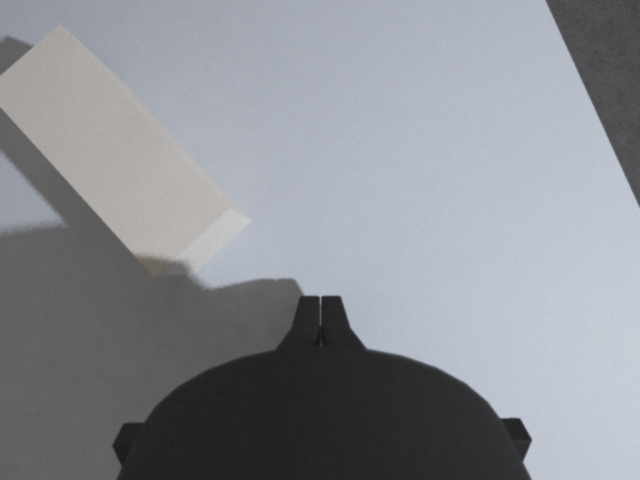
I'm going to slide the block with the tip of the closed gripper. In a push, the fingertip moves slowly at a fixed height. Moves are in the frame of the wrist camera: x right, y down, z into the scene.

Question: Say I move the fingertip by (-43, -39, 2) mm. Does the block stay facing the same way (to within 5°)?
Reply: Yes.

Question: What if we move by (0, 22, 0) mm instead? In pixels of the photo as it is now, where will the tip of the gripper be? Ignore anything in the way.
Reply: (320, 383)

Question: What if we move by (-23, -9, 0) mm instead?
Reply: (255, 297)

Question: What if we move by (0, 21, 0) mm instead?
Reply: (320, 380)
